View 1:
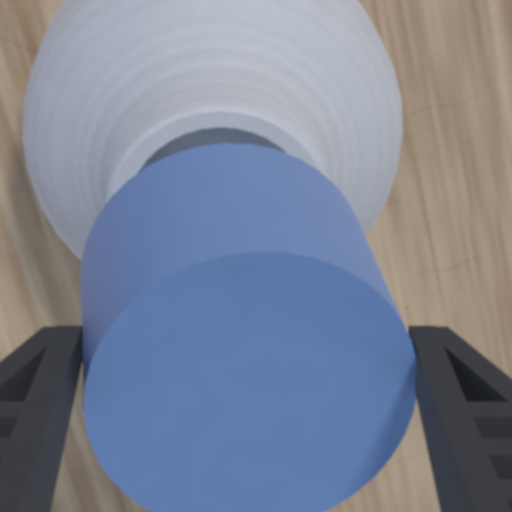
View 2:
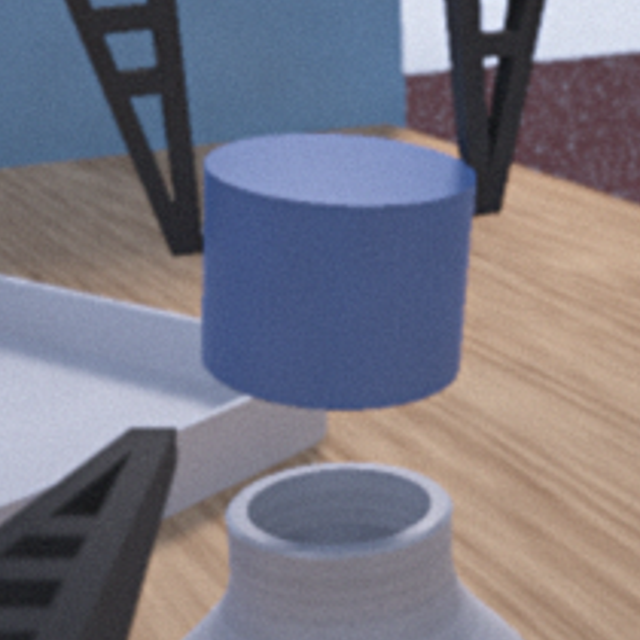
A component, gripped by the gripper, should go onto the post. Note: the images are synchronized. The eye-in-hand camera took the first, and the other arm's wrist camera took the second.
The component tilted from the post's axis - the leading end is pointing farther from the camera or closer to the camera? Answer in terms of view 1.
closer
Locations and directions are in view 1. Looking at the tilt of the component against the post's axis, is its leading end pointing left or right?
left
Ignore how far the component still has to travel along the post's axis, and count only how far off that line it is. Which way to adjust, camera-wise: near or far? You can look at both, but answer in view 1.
Far.
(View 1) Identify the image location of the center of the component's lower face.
x=224, y=274
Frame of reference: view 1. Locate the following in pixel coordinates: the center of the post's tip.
x=220, y=216
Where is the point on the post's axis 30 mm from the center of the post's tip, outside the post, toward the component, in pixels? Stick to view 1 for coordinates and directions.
x=226, y=302
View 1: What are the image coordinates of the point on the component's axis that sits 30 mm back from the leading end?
x=252, y=397
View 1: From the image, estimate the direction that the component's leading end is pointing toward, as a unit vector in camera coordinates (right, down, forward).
[-0.12, -0.45, 0.88]
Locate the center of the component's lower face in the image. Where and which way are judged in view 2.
x=331, y=359
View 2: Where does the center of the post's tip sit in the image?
x=339, y=504
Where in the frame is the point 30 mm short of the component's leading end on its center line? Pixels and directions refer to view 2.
x=341, y=169
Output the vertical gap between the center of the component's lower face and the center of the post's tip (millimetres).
23.7 mm
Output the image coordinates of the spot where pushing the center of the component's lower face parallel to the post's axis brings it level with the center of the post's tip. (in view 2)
x=337, y=501
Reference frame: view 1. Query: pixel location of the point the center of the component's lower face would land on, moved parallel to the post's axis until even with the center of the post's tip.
x=219, y=208
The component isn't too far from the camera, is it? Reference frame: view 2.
Yes, it is.
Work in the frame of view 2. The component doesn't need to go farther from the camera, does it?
No, it doesn't.
